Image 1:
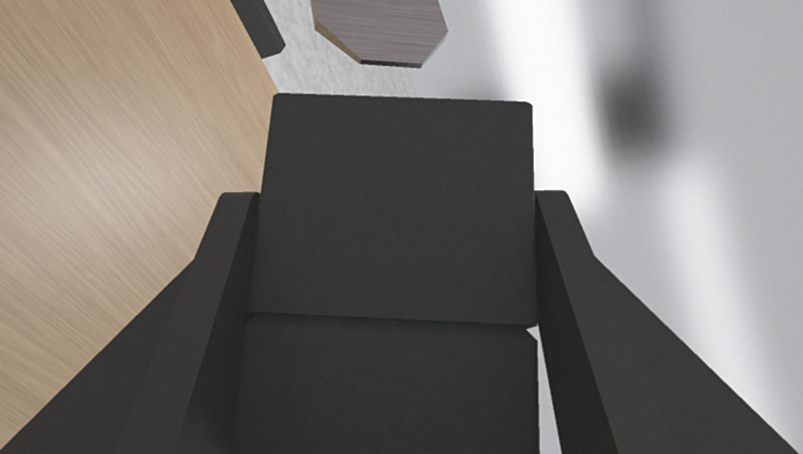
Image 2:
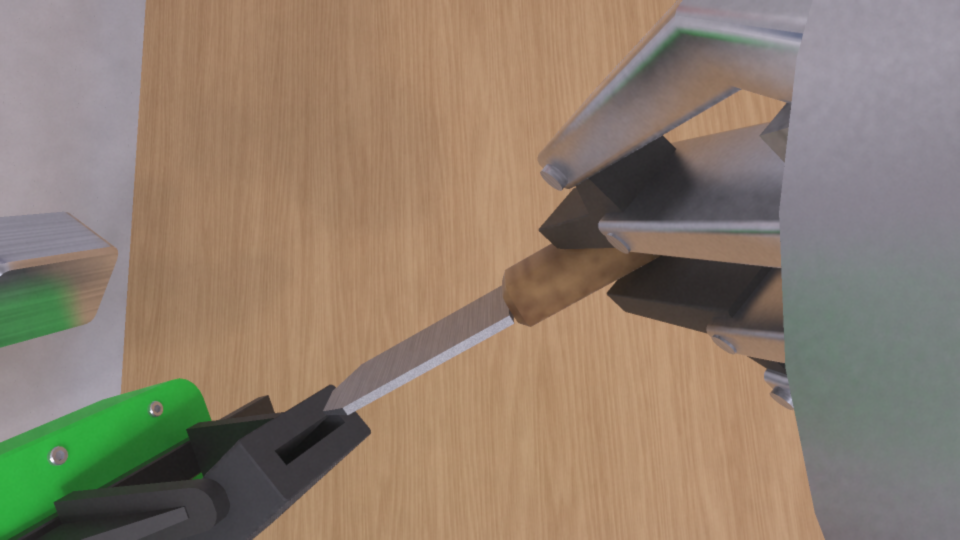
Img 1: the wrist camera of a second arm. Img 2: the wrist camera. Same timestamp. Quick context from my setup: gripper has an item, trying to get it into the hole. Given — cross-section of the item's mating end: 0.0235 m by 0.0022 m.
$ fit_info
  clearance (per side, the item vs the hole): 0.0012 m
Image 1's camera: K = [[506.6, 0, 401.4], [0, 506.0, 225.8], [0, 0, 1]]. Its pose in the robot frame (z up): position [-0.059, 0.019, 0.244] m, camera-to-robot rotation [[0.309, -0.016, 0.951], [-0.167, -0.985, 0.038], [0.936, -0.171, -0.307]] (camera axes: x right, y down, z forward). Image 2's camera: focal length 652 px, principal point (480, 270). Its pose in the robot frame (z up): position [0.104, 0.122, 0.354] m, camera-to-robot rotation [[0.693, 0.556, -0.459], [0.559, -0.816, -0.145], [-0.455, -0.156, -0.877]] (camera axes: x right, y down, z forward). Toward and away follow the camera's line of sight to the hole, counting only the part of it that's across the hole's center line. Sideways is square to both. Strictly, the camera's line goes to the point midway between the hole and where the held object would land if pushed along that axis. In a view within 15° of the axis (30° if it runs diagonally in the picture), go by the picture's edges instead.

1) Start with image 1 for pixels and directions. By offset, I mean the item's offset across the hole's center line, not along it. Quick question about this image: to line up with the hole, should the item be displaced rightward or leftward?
It should be displaced rightward.
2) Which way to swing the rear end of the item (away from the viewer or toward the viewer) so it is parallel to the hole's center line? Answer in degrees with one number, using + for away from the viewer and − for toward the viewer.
-14
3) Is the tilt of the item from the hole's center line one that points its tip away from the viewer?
no
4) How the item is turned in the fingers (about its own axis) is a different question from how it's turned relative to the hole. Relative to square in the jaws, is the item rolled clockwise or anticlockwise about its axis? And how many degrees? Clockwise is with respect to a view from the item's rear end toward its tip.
1° anticlockwise
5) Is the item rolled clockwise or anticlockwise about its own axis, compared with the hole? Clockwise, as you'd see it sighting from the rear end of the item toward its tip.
anticlockwise
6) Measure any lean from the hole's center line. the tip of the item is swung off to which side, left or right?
right
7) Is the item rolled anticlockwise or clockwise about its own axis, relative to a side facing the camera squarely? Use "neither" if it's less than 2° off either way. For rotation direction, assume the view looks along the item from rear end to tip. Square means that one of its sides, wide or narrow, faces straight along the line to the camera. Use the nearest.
anticlockwise
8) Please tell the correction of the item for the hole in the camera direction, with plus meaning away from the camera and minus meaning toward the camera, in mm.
+3 mm
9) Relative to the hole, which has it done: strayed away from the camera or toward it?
toward
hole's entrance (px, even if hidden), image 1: (402, 123)
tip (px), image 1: (391, 64)
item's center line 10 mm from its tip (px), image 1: (381, 22)
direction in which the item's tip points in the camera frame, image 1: [0.18, 0.87, -0.46]
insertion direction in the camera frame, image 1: [-0.05, 0.96, -0.26]
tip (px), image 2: (329, 402)
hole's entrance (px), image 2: (312, 435)
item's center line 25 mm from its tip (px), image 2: (411, 356)
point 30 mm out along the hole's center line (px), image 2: (383, 366)
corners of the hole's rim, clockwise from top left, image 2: (274, 450), (334, 409), (345, 422), (286, 465)
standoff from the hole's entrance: 9 mm
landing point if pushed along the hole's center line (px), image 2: (309, 422)
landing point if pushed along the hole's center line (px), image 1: (388, 113)
